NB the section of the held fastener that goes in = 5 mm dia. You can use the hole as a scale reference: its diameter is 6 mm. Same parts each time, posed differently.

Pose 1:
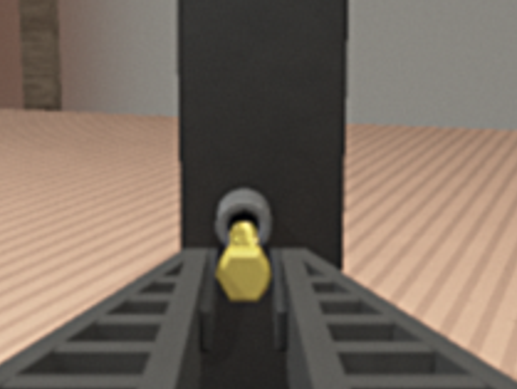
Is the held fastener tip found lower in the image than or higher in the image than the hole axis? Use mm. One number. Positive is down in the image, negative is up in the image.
0.0

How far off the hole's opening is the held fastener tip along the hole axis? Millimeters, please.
Can't tell exactly from nearly end-on: about 0 to 18 mm. A side view would settle it.

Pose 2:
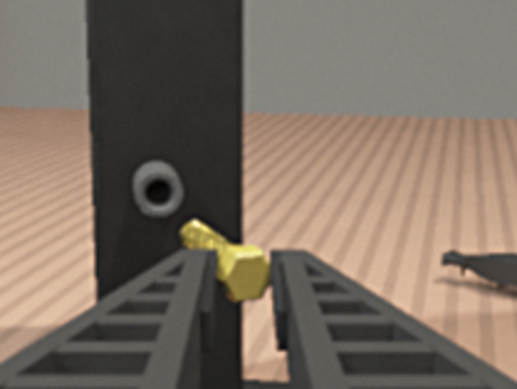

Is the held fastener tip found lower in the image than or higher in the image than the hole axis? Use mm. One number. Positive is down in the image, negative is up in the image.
0.5

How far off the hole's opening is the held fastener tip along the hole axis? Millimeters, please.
Can't tell exactly from nearly end-on: about 26 to 49 mm. A side view would settle it.
